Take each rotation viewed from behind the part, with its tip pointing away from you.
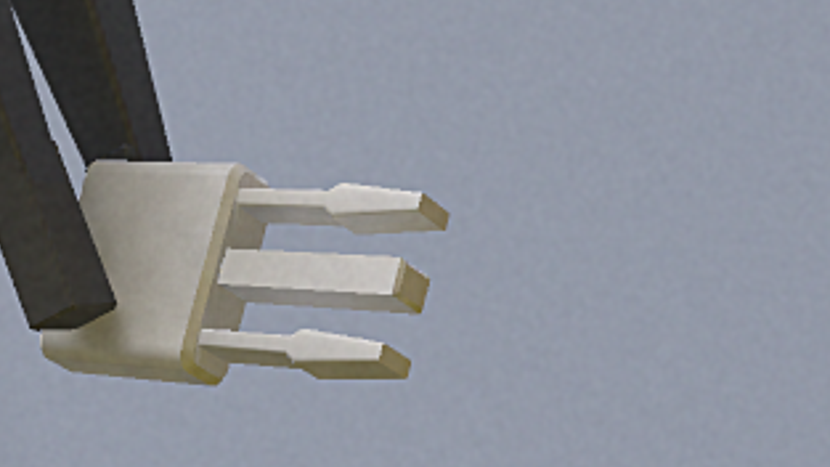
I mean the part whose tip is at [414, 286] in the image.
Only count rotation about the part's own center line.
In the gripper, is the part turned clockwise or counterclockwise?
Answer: Counterclockwise
